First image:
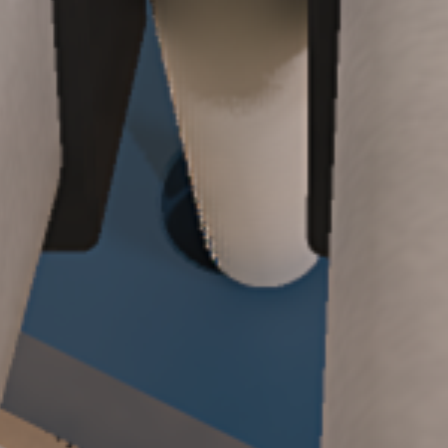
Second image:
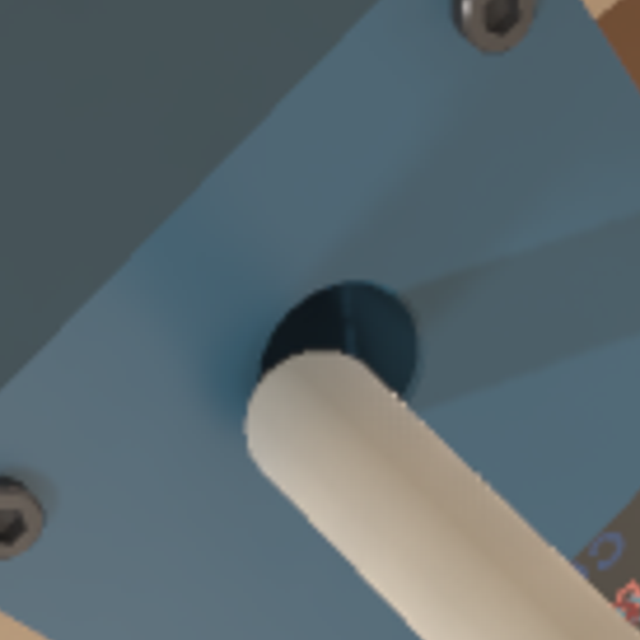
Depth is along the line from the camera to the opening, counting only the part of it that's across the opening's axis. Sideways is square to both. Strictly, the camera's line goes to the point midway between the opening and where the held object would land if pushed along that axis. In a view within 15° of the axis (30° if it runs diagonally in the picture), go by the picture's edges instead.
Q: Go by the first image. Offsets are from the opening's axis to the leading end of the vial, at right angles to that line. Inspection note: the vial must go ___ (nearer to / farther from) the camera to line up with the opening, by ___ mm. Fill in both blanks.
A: Farther from, 3.8 mm

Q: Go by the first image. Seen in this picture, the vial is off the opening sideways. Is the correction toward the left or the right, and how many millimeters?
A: Toward the left, 2.3 mm

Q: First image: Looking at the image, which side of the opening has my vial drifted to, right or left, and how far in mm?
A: Right, 2.3 mm

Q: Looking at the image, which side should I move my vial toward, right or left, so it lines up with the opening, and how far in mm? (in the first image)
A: Left, 2.3 mm
